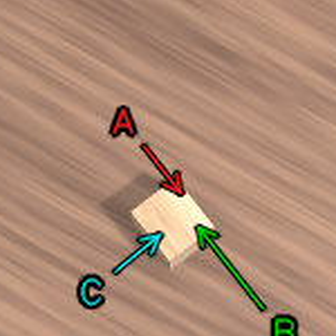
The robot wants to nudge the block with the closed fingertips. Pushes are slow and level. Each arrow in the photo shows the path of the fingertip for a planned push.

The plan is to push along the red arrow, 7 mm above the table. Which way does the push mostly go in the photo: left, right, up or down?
down

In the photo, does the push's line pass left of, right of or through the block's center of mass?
Right of it

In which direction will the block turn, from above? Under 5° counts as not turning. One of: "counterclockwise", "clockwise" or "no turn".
clockwise
